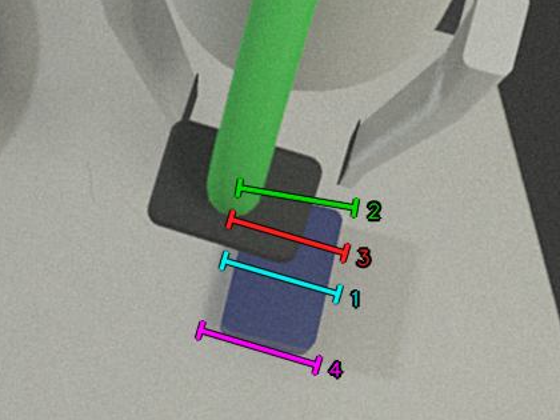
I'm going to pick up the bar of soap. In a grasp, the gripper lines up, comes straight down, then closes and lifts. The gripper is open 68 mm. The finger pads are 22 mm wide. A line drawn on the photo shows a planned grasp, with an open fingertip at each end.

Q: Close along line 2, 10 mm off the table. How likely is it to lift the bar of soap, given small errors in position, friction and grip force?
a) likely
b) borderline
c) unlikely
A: c
